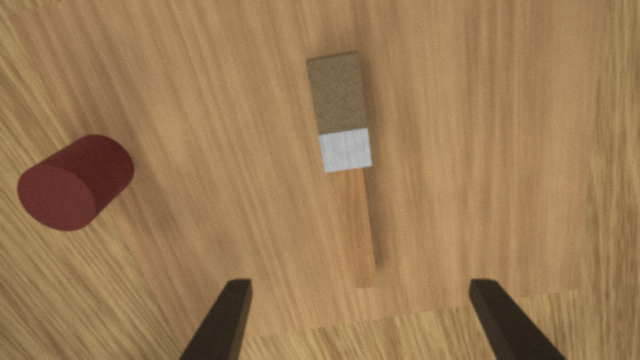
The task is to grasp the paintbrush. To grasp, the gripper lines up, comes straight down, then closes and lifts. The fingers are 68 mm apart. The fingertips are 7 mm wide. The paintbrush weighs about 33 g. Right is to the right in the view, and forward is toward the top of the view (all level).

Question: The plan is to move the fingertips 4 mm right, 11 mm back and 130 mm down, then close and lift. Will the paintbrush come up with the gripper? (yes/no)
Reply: no

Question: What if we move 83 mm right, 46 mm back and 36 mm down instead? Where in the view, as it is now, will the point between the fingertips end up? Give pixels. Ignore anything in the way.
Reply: [534, 312]

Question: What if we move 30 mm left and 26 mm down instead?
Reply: [275, 237]

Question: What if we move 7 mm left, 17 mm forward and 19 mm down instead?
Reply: [336, 207]

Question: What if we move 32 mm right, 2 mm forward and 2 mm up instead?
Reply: [465, 287]

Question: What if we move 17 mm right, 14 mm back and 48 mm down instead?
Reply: [388, 235]

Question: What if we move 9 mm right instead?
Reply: [388, 286]

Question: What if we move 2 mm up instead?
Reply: [360, 291]

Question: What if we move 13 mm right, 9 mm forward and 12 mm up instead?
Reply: [413, 291]
